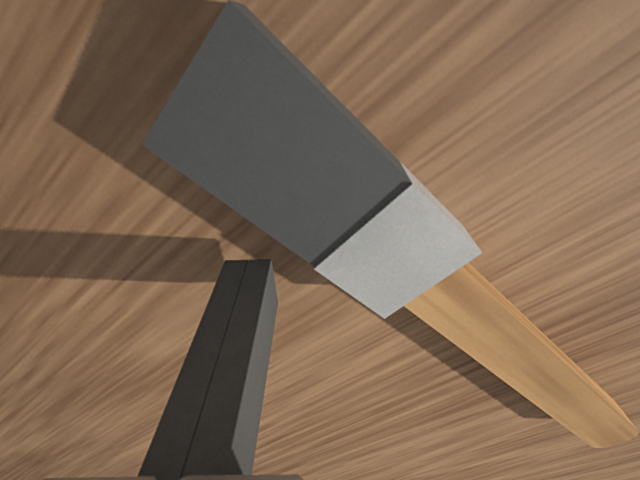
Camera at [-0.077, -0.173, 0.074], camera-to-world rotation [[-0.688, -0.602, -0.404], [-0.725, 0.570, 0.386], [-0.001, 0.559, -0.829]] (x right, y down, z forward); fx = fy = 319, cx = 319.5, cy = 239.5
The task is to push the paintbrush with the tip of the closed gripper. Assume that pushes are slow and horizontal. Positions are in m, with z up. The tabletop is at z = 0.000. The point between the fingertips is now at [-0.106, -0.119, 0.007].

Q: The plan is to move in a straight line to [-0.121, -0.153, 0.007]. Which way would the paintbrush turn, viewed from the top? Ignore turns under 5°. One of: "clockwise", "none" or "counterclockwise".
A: clockwise

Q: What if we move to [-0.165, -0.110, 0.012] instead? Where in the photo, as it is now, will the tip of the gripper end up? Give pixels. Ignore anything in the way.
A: [364, 395]

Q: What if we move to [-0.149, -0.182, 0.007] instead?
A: [544, 243]
